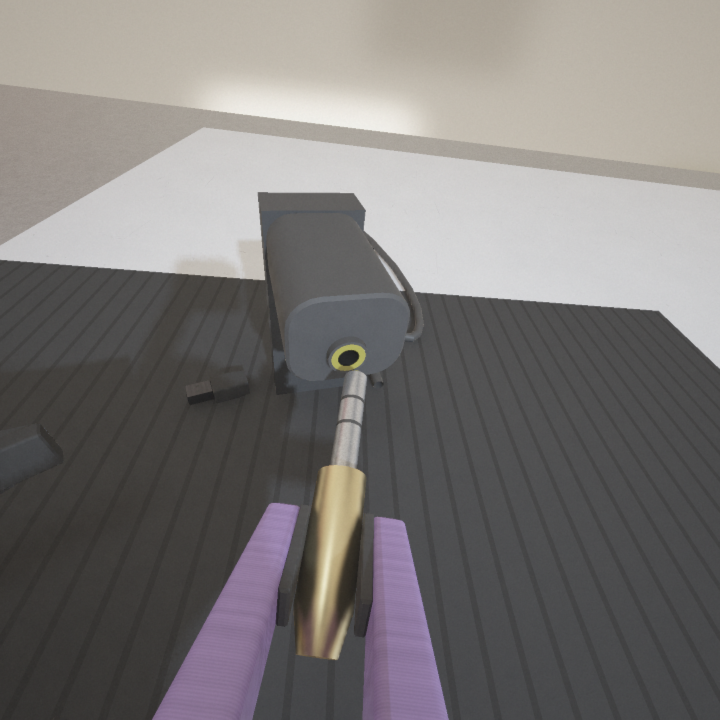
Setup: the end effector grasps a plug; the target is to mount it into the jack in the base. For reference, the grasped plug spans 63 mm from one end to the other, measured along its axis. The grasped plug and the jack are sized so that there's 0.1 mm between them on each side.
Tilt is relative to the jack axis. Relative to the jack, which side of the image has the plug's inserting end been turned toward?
Right
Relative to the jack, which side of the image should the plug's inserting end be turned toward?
Left
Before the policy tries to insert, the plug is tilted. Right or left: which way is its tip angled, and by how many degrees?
Right, 22 degrees
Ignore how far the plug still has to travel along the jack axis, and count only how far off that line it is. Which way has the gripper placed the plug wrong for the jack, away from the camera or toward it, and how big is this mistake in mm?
Away from the camera, 1 mm.
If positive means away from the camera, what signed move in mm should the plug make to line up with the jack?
-1 mm
